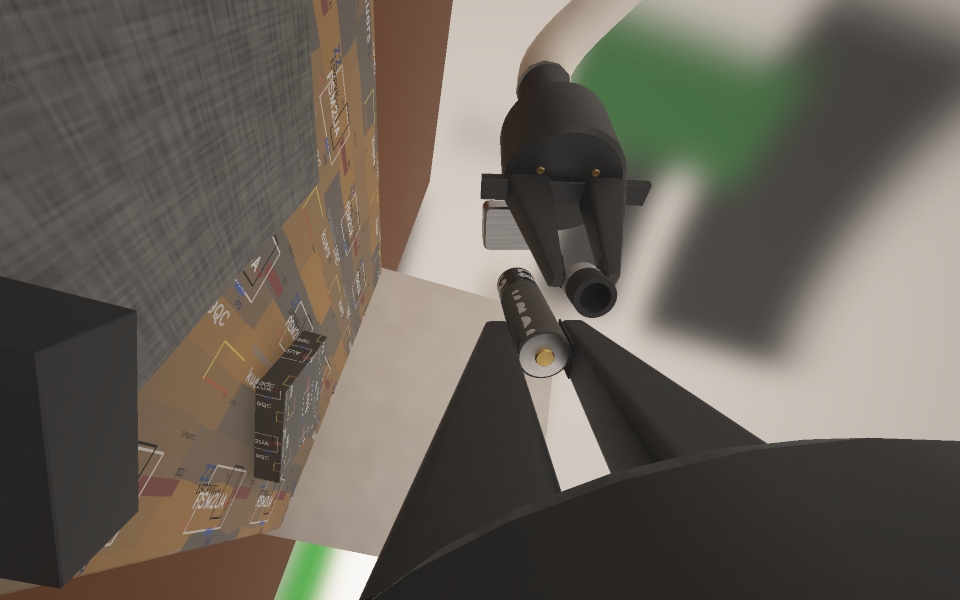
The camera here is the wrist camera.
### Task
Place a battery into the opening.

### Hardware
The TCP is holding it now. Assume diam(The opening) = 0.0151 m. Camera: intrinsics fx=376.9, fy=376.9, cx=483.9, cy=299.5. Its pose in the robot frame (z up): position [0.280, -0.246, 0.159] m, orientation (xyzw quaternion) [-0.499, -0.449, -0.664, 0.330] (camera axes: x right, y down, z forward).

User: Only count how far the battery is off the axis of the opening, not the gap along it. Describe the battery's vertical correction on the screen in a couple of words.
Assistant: Move it down
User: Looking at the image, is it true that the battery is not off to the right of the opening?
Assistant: Yes
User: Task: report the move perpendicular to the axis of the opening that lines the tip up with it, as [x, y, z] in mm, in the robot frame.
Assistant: [5.0, 3.8, 44.9]
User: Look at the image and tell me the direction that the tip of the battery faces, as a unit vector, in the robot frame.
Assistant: [0.00, 1.00, -0.08]
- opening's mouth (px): [595, 298]
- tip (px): [515, 285]
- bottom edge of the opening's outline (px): [593, 312]
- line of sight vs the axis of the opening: 31°
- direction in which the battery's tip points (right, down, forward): [-0.07, -0.40, 0.91]
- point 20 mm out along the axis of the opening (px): [611, 317]
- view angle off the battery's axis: 23°
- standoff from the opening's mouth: 25 mm
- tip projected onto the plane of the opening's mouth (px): [507, 263]
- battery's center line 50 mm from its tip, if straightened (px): [544, 355]
